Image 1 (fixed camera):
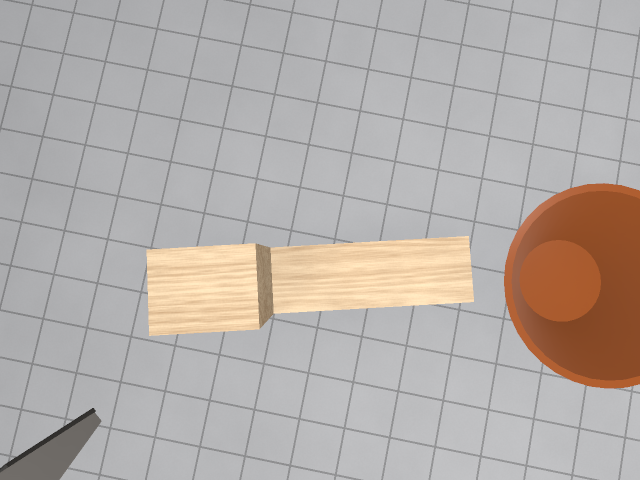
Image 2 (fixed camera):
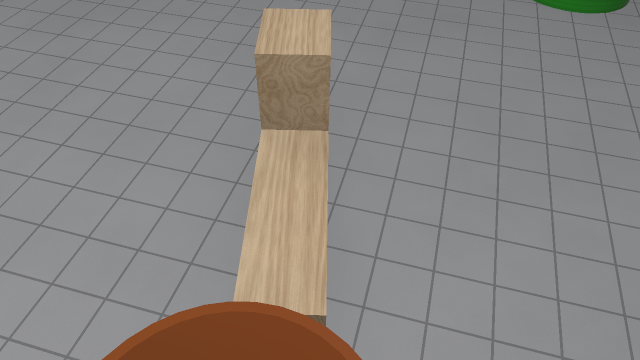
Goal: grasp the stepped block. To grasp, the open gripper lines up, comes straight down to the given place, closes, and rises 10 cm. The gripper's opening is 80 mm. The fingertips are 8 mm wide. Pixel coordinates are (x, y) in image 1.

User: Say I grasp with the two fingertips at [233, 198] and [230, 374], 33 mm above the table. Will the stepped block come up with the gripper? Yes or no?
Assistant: Yes
